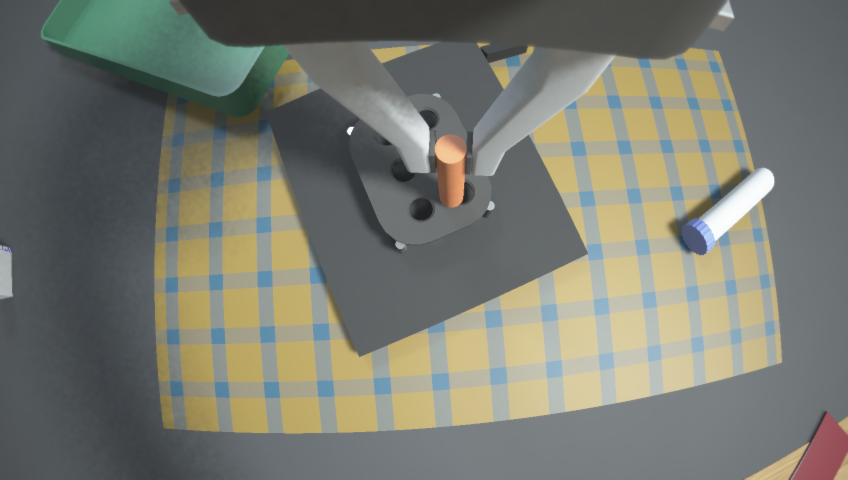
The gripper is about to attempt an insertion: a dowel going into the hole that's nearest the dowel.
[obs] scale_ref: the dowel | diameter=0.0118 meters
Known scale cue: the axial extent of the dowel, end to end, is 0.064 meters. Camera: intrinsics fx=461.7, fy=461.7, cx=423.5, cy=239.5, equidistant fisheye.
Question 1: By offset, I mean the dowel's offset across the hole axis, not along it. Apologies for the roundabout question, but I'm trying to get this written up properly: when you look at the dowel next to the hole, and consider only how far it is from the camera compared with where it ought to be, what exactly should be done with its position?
Move it farther from the camera

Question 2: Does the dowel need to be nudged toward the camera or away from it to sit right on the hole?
Away from it

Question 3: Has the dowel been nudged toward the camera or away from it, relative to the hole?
Toward it

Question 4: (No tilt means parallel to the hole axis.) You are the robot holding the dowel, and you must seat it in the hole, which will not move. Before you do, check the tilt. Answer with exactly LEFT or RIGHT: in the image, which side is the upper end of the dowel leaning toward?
LEFT

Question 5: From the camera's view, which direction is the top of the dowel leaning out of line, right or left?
Left

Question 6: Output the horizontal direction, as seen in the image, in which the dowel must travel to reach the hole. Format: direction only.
right

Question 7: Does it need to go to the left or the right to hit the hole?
right

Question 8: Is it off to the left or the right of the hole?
left
